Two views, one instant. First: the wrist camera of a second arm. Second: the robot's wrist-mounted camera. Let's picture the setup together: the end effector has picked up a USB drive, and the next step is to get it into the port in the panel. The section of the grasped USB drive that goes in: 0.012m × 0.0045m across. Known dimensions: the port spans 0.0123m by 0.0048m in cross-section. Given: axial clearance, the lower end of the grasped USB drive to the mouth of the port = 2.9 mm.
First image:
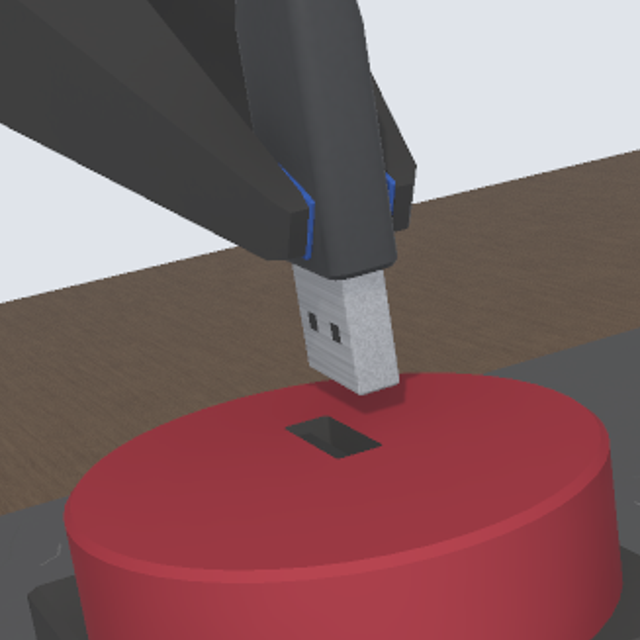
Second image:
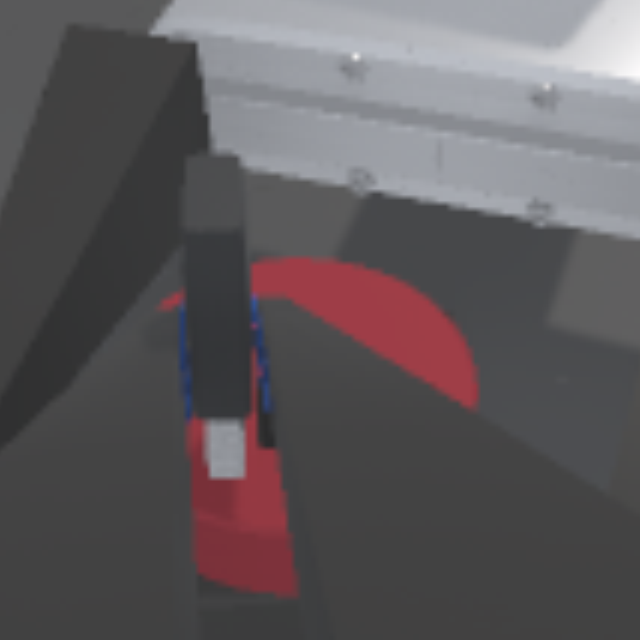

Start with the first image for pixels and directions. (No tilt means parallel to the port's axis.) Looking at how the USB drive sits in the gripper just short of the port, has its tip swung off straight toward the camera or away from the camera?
Its tip has swung 3° away from the camera.
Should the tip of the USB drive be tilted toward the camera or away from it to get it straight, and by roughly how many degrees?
Toward the camera, 3°
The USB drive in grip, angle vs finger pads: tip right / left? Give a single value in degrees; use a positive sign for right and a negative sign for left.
2
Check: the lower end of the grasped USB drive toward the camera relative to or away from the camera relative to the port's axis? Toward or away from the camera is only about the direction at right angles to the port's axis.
Away
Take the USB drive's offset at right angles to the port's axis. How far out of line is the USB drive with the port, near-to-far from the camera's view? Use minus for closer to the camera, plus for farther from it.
+9.0 mm
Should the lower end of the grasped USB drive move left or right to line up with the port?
Left
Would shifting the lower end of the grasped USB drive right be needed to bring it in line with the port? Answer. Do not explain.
No
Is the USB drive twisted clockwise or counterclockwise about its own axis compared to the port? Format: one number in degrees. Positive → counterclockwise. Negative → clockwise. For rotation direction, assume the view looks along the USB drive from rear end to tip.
-1
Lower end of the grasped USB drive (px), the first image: (353, 375)
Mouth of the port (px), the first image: (331, 436)
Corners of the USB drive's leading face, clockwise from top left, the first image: (308, 367), (348, 355), (401, 384), (359, 397)
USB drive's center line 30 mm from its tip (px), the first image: (305, 73)
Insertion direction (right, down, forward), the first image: [0.15, 0.95, 0.28]
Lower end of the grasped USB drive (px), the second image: (227, 442)
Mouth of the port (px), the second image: (275, 412)
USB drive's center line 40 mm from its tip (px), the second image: (212, 193)
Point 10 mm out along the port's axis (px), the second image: (272, 360)
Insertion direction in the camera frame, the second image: [0.09, 0.75, 0.65]
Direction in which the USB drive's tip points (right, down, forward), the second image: [0.06, 0.78, 0.63]
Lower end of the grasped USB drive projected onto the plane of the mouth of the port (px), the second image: (228, 457)
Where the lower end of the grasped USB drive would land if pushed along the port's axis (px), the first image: (357, 403)
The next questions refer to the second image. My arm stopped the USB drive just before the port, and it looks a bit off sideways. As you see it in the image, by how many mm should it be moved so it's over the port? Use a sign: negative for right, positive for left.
-6.5 mm
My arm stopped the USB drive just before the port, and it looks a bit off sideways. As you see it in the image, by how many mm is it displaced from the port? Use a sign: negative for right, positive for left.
+6.5 mm
